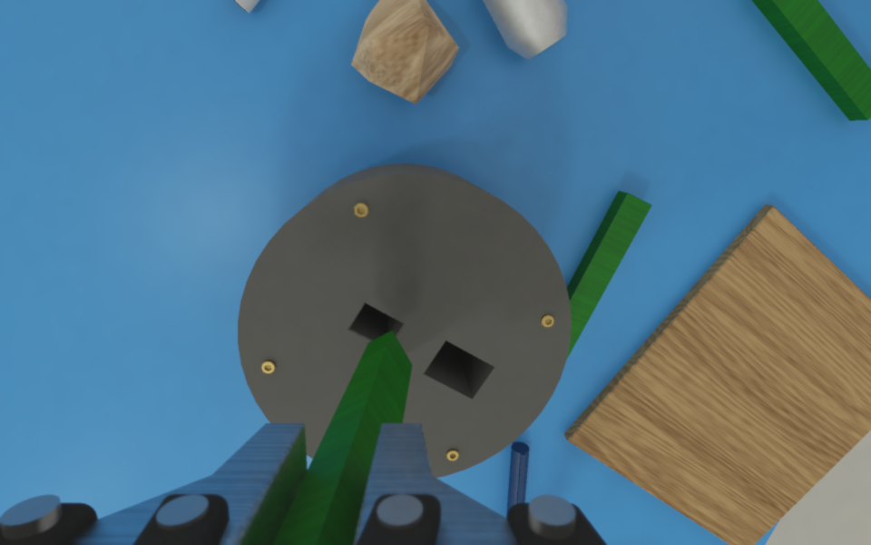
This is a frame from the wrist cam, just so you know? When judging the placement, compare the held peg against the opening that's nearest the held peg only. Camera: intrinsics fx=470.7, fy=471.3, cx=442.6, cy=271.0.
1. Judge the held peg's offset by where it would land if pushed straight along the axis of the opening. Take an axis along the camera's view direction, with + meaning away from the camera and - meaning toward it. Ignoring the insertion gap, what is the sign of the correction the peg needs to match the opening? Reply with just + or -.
-

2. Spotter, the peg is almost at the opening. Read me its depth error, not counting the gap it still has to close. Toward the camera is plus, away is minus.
-4 mm

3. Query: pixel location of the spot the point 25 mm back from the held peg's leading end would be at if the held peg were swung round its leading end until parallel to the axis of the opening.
(390, 401)

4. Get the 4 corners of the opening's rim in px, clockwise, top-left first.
(365, 303), (403, 324), (387, 349), (349, 328)

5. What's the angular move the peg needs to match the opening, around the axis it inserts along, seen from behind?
29 degrees counterclockwise

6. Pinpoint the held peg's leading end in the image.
(390, 353)

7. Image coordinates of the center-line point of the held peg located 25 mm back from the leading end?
(378, 391)

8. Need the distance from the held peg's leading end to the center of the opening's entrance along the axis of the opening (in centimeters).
1.0 cm

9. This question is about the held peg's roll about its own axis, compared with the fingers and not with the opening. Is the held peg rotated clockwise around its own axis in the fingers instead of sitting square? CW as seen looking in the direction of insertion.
No

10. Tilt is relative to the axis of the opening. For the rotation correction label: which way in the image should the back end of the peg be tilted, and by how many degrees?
Right, 7°

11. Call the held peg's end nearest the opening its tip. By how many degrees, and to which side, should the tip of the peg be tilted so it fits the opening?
7° to the left

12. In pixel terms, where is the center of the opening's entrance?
(376, 326)

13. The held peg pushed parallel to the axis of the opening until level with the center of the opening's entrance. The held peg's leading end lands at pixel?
(390, 338)

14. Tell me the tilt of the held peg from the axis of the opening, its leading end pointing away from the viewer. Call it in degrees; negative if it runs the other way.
6

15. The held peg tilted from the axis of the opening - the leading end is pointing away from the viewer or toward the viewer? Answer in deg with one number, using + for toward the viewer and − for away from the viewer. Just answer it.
-6

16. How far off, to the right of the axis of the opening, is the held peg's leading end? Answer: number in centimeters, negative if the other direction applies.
0.4

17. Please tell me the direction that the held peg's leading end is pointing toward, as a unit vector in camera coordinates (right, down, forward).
[0.00, -0.18, 0.98]
